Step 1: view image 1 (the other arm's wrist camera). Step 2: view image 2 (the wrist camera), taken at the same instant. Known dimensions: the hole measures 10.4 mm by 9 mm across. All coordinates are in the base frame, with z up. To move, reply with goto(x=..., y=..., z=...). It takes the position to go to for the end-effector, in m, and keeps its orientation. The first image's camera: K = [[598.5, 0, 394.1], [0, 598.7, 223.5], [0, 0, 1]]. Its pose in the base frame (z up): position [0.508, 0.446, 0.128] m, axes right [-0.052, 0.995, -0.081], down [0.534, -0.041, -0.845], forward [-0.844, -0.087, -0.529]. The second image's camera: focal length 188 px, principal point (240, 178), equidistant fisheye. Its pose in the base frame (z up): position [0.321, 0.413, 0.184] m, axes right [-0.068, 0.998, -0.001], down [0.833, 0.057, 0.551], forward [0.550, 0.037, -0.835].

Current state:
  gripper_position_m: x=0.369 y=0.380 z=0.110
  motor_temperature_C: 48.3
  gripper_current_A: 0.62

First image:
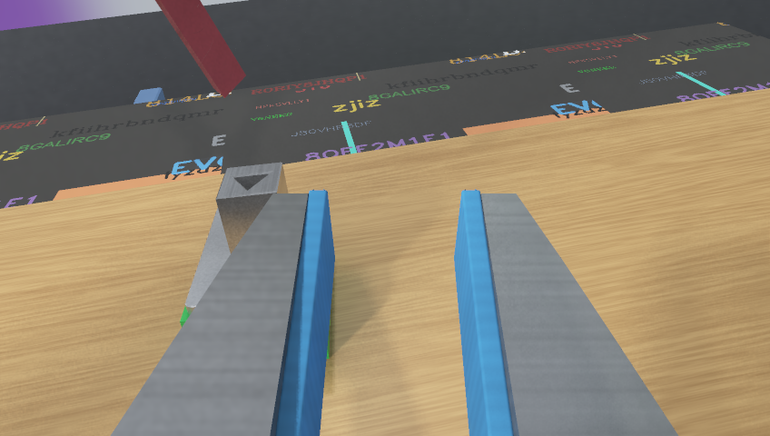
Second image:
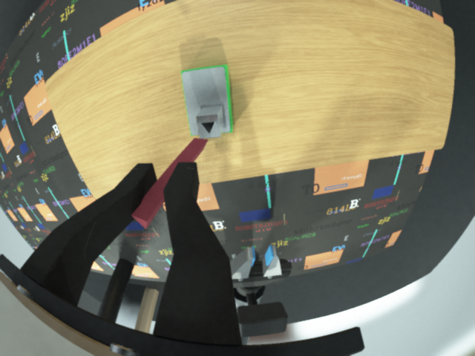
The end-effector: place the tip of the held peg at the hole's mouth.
goto(x=0.368, y=0.380, z=0.083)
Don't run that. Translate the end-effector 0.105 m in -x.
goto(x=0.264, y=0.380, z=0.110)
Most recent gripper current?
0.62 A
